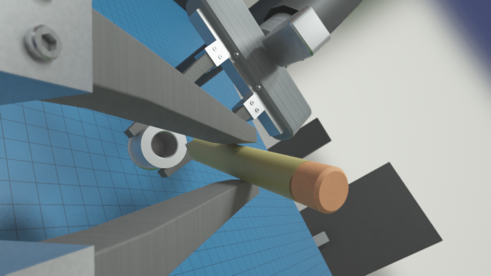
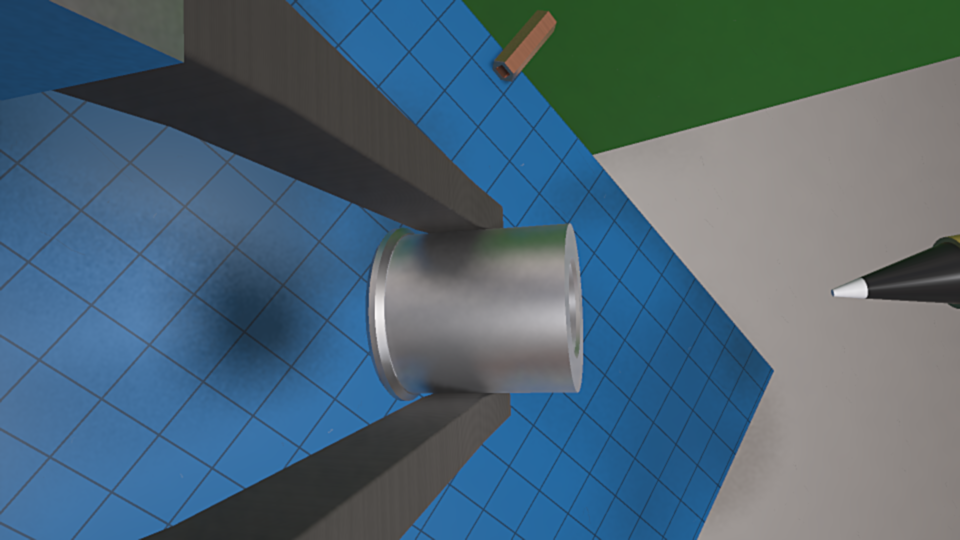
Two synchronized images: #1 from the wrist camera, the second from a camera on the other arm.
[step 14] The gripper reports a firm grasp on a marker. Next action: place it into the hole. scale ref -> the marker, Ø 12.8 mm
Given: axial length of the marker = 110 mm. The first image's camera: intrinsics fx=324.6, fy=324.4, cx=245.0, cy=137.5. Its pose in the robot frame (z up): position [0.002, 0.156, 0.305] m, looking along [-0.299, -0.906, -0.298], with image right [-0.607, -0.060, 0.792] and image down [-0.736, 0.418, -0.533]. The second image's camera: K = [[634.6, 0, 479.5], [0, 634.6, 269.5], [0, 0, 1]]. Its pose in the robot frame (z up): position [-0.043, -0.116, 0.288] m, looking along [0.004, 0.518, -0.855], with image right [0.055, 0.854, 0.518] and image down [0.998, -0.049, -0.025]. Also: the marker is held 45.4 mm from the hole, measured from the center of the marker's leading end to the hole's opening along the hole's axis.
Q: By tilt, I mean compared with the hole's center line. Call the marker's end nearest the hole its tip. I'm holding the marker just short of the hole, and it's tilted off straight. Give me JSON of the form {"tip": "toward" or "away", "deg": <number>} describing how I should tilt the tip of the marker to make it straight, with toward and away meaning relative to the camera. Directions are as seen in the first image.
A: {"tip": "toward", "deg": 2.2}
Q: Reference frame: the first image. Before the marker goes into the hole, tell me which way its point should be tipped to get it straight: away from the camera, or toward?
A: Toward
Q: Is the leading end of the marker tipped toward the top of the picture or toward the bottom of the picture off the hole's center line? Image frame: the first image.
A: Up
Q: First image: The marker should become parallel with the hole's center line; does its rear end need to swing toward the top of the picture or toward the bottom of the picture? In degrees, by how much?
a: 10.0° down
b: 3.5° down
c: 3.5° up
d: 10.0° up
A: d
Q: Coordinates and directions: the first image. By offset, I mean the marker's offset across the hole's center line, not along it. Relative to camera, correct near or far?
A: Far
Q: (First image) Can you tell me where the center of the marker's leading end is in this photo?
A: (185, 144)
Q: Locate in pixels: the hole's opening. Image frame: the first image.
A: (164, 144)
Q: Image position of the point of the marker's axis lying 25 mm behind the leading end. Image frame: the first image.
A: (204, 150)
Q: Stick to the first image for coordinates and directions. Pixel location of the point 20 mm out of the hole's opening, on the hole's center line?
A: (174, 142)
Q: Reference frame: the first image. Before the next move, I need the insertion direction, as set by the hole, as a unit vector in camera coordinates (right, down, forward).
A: [-0.52, 0.08, 0.85]
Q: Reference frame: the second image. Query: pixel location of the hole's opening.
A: (574, 307)
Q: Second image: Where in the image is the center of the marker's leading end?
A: (832, 292)
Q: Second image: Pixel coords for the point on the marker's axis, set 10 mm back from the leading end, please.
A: (891, 283)
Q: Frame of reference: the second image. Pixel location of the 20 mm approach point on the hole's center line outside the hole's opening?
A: (685, 303)
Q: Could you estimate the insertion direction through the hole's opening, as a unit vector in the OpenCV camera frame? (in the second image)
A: [-0.97, 0.05, 0.24]
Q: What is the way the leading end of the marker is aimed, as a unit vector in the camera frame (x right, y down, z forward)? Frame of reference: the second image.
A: [-0.98, 0.18, 0.12]
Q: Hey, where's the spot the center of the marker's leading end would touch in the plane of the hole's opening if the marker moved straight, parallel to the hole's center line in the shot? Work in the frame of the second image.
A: (576, 303)
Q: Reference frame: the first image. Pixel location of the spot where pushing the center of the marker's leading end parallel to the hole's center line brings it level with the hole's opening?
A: (161, 149)
